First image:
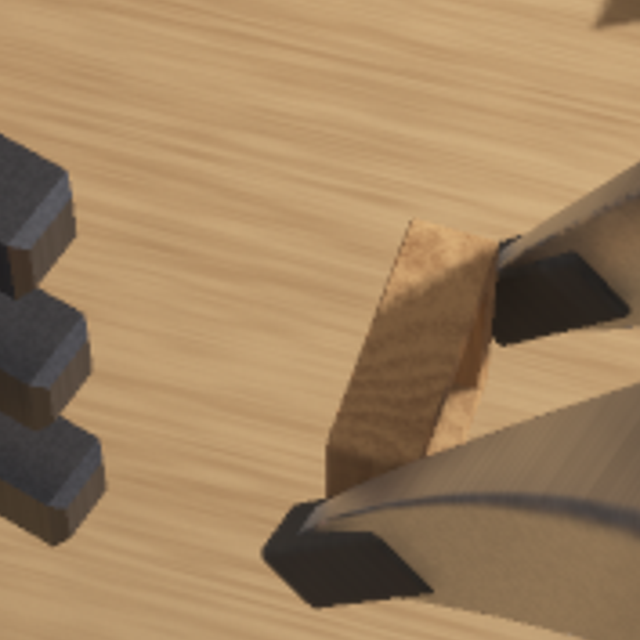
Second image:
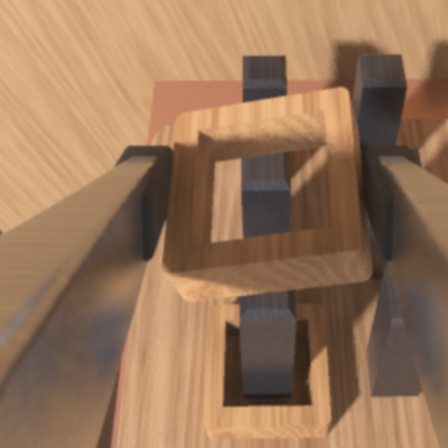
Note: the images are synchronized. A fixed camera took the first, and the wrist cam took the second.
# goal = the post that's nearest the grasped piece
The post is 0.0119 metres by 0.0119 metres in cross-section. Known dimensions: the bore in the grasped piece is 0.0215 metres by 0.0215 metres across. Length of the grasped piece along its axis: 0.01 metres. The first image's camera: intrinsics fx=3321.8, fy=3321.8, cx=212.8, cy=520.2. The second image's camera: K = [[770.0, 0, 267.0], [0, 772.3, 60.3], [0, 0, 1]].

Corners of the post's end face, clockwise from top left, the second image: [247, 271], [286, 270], [287, 308], [247, 308]
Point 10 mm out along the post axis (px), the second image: [267, 266]
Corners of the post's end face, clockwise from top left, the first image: [72, 196], [77, 235], [35, 288], [29, 249]
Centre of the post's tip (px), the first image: [53, 242]
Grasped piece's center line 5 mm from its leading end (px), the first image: [411, 409]
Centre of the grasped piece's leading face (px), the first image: [367, 397]
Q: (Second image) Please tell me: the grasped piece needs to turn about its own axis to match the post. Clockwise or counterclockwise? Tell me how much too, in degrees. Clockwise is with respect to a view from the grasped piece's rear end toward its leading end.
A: Counterclockwise, 1°
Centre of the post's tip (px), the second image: [267, 289]
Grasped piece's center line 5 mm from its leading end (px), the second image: [267, 190]
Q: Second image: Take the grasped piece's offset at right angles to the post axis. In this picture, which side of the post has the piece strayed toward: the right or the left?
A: It has strayed toward the right.
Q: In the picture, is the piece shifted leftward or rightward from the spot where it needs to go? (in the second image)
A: It's shifted rightward.
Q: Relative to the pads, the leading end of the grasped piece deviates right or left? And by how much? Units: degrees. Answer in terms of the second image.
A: Right, 14°
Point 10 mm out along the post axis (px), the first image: [126, 283]
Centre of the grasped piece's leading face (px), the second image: [274, 207]
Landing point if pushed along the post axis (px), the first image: [43, 216]
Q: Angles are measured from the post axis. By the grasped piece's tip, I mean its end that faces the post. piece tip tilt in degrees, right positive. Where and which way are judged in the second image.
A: 14
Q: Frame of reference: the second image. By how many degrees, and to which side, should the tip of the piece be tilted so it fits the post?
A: 14° to the left
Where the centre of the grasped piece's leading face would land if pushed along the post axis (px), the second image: [273, 321]
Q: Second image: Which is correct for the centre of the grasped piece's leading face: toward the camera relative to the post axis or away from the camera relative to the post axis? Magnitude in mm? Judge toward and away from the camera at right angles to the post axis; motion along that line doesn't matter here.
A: Toward, 7.1 mm
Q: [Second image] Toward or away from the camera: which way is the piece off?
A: Toward the camera
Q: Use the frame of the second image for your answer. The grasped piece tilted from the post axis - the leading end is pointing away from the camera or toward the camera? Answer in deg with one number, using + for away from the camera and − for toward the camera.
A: 1
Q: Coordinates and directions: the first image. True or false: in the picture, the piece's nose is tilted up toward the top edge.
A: False
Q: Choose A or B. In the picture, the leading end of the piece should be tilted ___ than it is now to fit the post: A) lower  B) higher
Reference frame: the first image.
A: B
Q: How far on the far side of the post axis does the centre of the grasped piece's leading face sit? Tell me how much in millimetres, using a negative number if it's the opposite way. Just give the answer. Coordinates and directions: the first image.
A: -6.9
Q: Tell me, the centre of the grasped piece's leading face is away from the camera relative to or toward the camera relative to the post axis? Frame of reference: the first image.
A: Toward
